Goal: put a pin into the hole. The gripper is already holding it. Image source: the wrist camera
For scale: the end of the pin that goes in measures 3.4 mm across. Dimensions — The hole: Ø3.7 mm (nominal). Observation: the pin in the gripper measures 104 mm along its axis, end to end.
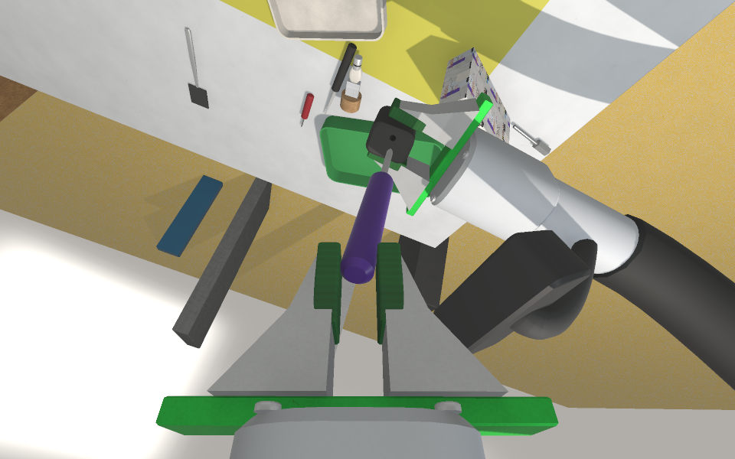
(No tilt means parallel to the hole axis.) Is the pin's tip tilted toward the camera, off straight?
No.
